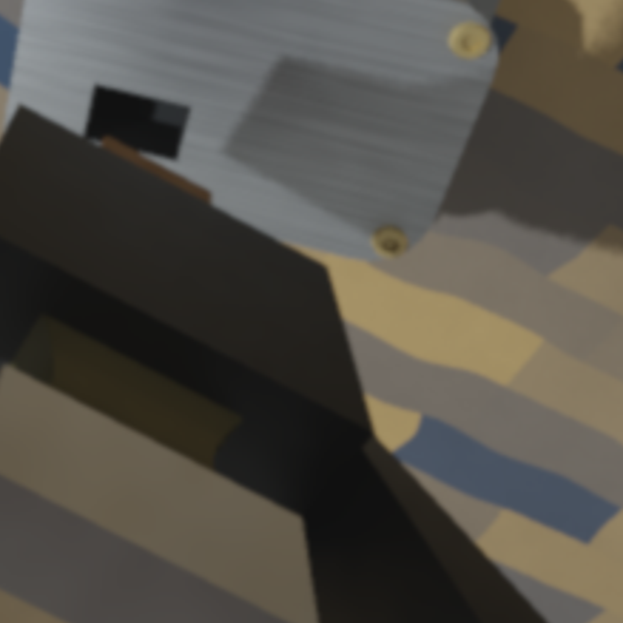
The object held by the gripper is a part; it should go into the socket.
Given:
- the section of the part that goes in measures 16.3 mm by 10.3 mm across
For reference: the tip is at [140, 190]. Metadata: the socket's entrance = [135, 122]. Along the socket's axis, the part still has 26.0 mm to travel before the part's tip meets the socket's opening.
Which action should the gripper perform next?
Tilt the part's rear end 3° left, pivoting on its tip. Roll it 17° counterclockwise, as seen from its rear end. Shift the part 0.29 cm left and 0.28 cm to the far side. Then slide it straight in.
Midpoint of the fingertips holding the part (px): [126, 332]
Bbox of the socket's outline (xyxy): [82, 83, 191, 161]
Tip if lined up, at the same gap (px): [116, 202]
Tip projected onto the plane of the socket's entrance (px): [155, 111]
